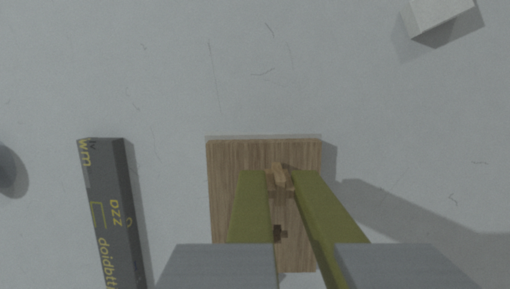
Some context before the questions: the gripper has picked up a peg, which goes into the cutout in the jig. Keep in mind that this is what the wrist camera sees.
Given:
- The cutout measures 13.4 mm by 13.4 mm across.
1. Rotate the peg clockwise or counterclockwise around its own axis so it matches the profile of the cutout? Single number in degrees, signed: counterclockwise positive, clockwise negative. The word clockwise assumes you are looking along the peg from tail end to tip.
+1
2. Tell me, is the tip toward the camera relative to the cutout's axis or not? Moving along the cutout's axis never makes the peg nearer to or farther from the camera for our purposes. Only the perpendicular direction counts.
Yes
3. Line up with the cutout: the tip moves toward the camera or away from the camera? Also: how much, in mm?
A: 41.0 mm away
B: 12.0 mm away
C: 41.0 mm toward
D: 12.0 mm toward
A
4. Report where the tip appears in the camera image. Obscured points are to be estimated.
[275, 172]
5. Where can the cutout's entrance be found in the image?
[277, 234]
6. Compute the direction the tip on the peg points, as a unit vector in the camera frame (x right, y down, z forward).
[0.00, -0.22, 0.97]
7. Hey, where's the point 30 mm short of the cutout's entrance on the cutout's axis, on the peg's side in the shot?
[282, 269]
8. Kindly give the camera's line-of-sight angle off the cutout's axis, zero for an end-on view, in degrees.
34°
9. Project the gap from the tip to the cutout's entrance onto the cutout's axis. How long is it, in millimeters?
1.7 mm
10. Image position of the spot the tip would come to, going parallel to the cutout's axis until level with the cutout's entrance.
[275, 171]
